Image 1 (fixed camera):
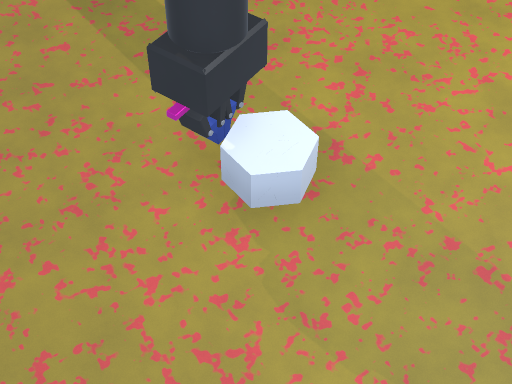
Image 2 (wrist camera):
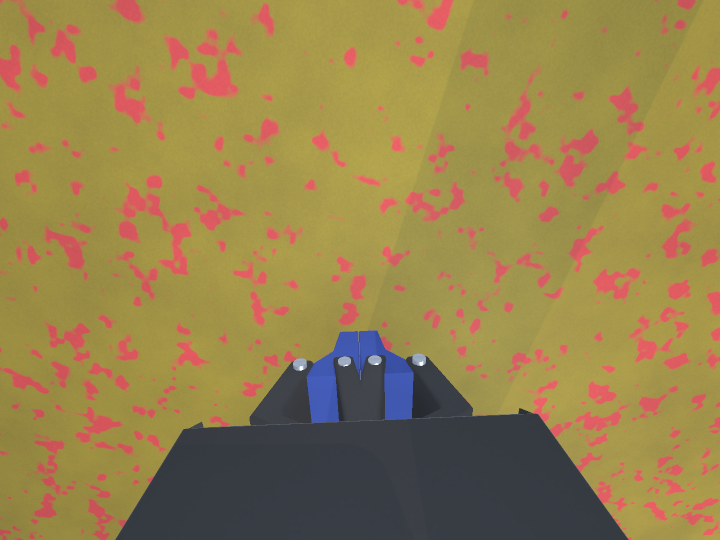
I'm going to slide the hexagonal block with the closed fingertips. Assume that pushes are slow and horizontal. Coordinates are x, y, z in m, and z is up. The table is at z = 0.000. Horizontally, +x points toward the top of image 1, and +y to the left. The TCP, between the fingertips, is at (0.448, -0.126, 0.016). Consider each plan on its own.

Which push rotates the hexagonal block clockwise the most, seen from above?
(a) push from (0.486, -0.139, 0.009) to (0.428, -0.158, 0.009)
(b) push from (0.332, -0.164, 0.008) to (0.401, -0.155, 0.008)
(b)

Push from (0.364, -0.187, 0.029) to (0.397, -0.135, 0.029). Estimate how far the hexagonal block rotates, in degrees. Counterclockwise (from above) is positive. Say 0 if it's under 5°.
-34

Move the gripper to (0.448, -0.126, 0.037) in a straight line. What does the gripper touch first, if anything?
Nothing

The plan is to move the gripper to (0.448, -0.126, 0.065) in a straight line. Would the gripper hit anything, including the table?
No.

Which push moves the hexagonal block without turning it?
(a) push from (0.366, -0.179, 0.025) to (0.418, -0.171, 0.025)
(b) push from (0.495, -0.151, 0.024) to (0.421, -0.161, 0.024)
(a)

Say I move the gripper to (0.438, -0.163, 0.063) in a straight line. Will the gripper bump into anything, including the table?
Yes

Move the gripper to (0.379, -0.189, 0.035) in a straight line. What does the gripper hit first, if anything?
The hexagonal block
